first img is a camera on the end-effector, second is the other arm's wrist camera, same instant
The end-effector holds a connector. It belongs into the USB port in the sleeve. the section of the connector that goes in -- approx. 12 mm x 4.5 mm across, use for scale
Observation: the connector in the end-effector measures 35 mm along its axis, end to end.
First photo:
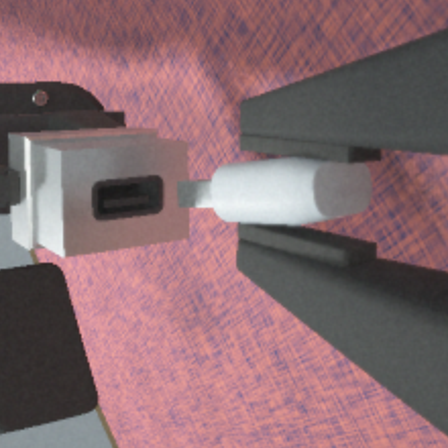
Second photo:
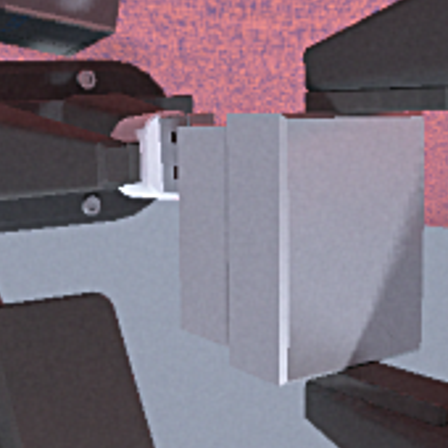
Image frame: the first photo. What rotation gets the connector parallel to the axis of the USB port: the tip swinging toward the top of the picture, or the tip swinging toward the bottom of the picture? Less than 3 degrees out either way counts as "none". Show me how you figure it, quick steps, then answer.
Tip at (206, 191)
30 mm back along its center line: (321, 188)
If it were straight, that would be at (330, 219)
The difference has a component of 26.9 px toward the top of the picture
At about 7.19 px/mm, that's 26.9 / 7.19 = 3.7 mm
Its back end leans asin(3.7 / 30) = 7° that way, so its tip points toward the bottom of the picture
=> Up
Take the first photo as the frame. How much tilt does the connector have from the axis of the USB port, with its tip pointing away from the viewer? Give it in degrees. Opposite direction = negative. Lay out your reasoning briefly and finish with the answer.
If it were straight, the connector would be seen about 37° from end-on
It's seen about 32° from end-on
Its back end leans 37 - 32 = 5° toward the viewer, so its tip points away from the viewer
=> 5
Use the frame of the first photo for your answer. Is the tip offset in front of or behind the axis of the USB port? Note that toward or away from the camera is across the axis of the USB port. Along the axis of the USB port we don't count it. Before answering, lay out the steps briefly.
The first photo: tip at (206, 191), USB port at (128, 197)
The second photo: tip at (203, 153), USB port at (239, 223)
Let g be the gap along the axis, d the offset away from the first photo's camera, and s the offset downward in the first photo
s ≈ -4.6 mm
In the first photo it looks 12.7 mm out along the axis: 0.51 g + 0.86 d + 0.03 s = 12.7
In the second photo it looks -9.2 mm across the axis (down is positive): -0.86 d + 0.51 s = -9.2
Solving: g = 11.7 mm, d = 8.0 mm
=> Behind
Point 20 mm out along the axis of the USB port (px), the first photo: (190, 215)
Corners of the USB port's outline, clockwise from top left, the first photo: (97, 187), (158, 180), (158, 207), (98, 215)
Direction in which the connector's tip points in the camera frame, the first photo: [-0.45, 0.13, 0.89]
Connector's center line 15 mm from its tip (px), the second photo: (166, 155)
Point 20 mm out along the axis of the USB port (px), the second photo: (166, 210)
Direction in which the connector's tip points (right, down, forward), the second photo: [0.38, -0.04, -0.92]
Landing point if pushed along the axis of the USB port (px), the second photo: (250, 155)
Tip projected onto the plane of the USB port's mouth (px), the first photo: (170, 183)
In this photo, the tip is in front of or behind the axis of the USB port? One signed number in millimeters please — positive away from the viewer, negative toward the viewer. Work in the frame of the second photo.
0.4
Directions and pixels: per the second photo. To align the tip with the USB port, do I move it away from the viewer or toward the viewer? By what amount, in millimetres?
0.4 mm toward
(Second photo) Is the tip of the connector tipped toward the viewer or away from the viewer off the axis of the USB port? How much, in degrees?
9 degrees toward
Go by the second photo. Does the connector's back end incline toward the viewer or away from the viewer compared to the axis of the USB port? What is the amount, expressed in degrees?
9 degrees away
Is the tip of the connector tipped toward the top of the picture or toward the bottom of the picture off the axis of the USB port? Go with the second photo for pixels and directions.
Up
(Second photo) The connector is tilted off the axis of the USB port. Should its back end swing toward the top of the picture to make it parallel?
Yes
